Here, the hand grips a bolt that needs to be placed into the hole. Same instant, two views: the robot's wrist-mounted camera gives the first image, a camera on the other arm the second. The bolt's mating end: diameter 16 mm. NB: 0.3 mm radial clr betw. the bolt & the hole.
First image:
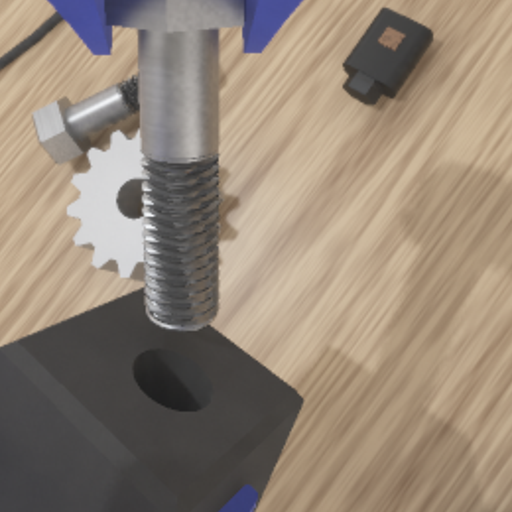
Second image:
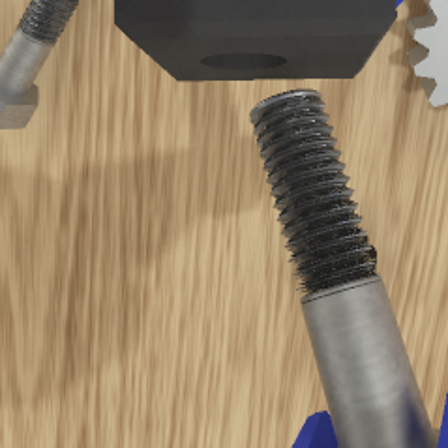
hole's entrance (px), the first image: (173, 378)
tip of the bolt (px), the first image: (182, 310)
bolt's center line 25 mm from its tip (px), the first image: (180, 201)
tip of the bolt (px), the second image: (285, 104)
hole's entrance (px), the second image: (243, 61)
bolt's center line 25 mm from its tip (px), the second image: (321, 226)
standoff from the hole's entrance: 7.2 mm
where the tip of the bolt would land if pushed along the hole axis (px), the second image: (284, 69)
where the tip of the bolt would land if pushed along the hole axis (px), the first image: (171, 339)

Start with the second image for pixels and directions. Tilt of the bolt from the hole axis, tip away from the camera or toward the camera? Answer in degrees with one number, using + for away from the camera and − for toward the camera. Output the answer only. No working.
13

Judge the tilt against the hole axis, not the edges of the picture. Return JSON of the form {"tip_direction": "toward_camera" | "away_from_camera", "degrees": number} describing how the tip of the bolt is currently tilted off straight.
{"tip_direction": "away_from_camera", "degrees": 13}

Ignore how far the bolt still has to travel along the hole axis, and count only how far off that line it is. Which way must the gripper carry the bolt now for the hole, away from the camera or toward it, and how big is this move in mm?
Toward the camera, 9.1 mm.

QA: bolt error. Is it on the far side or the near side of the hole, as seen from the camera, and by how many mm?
Far side, 9.1 mm

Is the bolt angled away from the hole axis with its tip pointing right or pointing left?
left

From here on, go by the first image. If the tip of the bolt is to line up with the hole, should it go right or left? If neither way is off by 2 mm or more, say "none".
right

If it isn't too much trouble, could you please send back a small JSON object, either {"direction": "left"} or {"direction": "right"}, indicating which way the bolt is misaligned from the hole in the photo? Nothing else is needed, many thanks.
{"direction": "left"}
